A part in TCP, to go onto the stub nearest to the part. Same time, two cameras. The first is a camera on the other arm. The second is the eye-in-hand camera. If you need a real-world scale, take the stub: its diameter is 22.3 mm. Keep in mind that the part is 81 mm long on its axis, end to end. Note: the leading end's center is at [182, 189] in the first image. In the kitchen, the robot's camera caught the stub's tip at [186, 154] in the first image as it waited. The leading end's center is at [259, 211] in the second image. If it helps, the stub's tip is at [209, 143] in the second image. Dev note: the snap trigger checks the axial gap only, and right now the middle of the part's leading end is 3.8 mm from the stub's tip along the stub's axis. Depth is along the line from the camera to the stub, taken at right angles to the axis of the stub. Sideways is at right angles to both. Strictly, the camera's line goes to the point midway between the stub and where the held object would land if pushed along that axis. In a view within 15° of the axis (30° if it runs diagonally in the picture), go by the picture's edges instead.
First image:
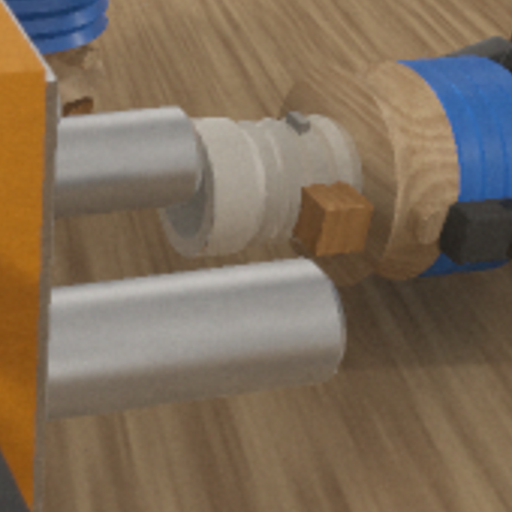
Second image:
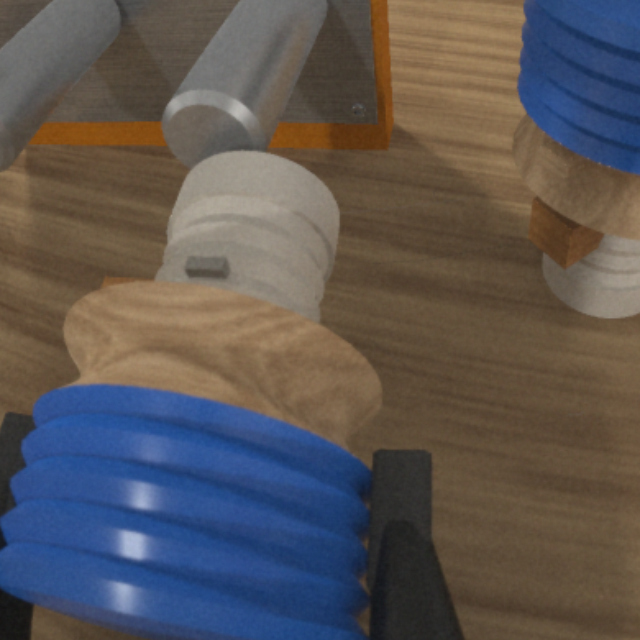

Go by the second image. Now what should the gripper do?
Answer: Tilt the part's rear end 4 degrees to the left, pivoting on its leading end. Shift the part 14.7 mm to the left and 7.9 mm nearer to the camera. Then guide it straight on.
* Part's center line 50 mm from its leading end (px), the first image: [369, 172]
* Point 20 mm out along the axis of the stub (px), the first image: [270, 146]
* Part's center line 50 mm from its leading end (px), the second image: [206, 443]
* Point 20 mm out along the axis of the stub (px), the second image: [174, 213]
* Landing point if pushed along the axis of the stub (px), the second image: [264, 198]
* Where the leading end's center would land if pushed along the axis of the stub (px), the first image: [167, 190]
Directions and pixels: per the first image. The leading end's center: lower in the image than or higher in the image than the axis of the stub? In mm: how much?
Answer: Lower, 7.8 mm
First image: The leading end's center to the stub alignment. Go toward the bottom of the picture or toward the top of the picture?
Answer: Up
